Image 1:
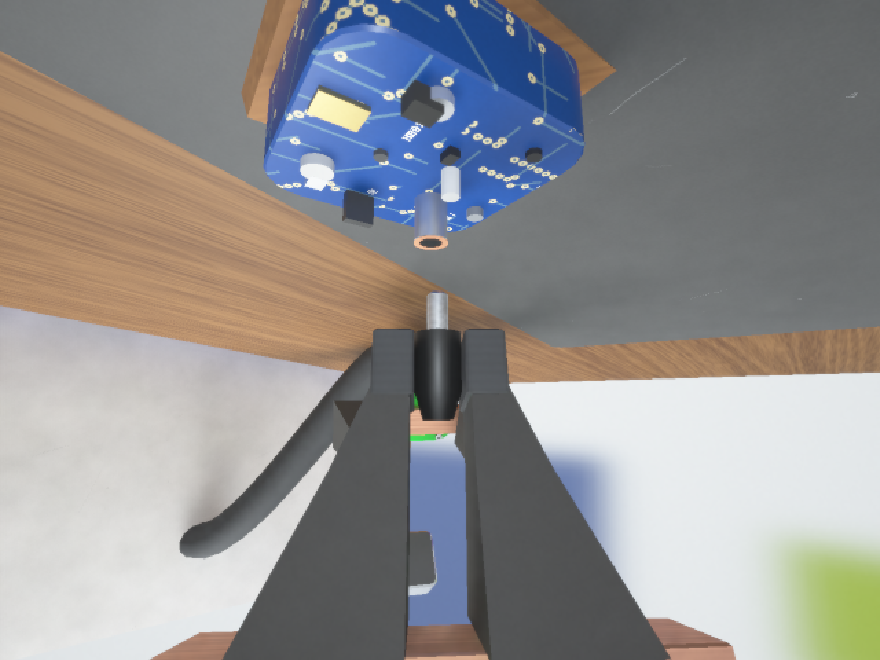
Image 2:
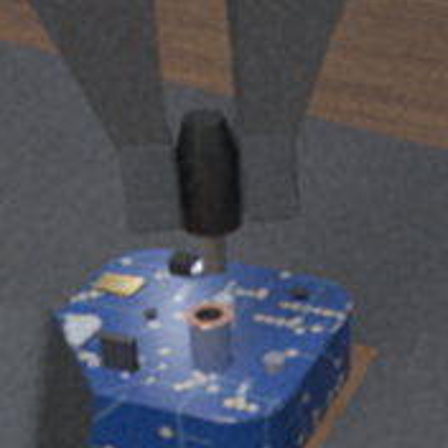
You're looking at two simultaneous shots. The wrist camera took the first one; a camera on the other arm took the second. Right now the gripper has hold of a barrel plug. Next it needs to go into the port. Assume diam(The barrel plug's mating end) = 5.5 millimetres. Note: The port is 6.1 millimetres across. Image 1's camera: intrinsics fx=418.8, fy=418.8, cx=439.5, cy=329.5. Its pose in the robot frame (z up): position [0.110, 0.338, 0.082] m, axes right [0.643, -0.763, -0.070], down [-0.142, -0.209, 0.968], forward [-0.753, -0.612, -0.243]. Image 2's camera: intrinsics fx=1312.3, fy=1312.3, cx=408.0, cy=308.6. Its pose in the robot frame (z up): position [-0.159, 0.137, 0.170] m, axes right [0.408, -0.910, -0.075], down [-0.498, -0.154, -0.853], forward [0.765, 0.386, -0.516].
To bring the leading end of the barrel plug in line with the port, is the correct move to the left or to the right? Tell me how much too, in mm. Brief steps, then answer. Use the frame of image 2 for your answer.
Tip at (215, 271), port at (208, 314)
Gap along the axis ≈ 12.4 mm
Pushed straight in, it lands at (219, 323)
Its miss has a component of 10.2 px to the right
Scale that way ≈ 4.96 px/mm
Offset = 10.2 / 4.96 = 2.1 mm
=> Left, 2.1 mm
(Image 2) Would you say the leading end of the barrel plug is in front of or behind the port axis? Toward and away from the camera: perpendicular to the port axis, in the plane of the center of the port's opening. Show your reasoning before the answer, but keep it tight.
Image 2: tip at (215, 271), port at (208, 314)
Image 1: tip at (437, 292), port at (430, 242)
Let g be the gap along the axis, d the offset away from image 2's camera, and s the offset to the right in image 2
s ≈ 2.1 mm
In image 2 it looks 8.5 mm out along the axis: 0.84 g + 0.54 d = 8.5
In image 1 it looks 12.9 mm out along the axis: 0.92 g - 0.39 d + 0.04 s = 12.9
Solving: g = 12.4 mm, d = -3.6 mm
=> In front
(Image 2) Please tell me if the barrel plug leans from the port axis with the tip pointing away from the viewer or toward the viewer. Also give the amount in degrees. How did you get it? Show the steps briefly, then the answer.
If it were straight, the barrel plug would be seen about 59° from end-on
It's seen about 59° from end-on
Its tail end leans 59 - 59 = 0°
=> 0°
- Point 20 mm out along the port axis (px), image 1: (431, 317)
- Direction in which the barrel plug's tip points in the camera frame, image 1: [-0.01, -0.98, 0.19]
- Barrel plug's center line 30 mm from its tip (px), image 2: (205, 132)
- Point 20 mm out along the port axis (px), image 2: (201, 229)
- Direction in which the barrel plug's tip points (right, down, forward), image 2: [-0.01, 0.84, 0.54]
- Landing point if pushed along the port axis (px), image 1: (437, 248)
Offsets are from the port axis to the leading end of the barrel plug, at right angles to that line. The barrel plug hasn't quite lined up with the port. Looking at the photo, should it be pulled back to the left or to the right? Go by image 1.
It should be pulled back to the left.
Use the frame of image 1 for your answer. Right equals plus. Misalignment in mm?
1.7 mm
